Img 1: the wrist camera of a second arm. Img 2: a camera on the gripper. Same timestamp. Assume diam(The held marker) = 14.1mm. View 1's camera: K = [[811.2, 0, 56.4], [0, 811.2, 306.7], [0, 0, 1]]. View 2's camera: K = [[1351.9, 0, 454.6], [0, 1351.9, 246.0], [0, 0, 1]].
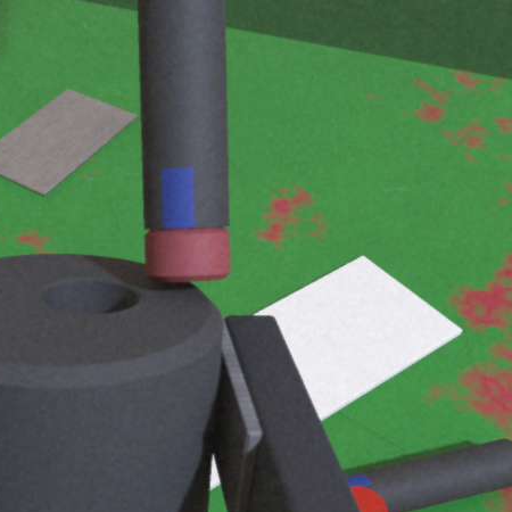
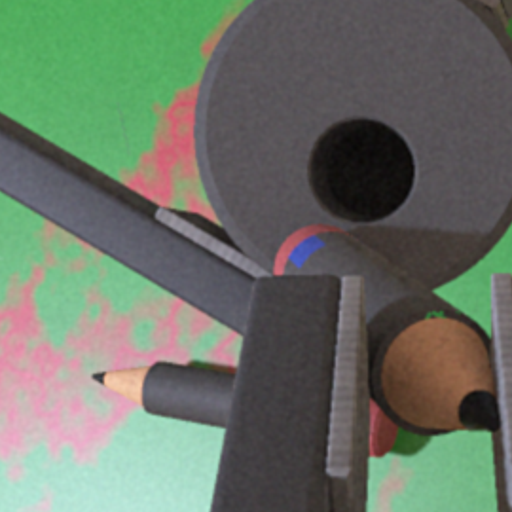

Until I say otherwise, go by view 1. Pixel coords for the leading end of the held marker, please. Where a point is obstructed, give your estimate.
[187, 279]

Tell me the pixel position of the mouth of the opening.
[89, 294]

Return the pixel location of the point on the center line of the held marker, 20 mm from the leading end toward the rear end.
[184, 158]

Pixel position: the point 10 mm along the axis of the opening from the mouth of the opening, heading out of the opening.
[90, 236]

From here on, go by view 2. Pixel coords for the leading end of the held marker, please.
[318, 268]

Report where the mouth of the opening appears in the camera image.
[362, 170]

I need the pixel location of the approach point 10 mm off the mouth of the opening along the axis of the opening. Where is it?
[359, 170]

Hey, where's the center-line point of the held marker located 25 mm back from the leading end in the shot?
[353, 299]

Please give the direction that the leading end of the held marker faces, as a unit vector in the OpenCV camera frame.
[-0.29, -0.15, 0.95]

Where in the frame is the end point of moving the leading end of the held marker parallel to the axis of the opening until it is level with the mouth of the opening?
[319, 267]

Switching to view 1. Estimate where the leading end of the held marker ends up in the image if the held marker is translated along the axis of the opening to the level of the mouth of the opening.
[186, 291]

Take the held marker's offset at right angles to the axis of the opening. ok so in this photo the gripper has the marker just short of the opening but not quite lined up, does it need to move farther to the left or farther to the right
farther to the left

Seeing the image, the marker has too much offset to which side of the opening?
The right

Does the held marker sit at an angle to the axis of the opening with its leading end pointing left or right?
right

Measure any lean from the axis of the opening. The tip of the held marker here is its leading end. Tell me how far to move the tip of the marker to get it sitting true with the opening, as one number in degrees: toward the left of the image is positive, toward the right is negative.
4°

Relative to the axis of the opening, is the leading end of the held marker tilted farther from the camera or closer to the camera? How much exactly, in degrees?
16 degrees closer

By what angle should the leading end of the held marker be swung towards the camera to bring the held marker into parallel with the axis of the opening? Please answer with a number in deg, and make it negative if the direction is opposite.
-16

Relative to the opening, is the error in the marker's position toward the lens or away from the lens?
Away from the lens

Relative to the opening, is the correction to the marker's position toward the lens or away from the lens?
Toward the lens

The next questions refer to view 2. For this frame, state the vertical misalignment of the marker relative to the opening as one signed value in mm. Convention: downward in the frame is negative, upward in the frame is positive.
-15.0 mm

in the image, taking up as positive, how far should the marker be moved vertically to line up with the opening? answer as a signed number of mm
+15.0 mm
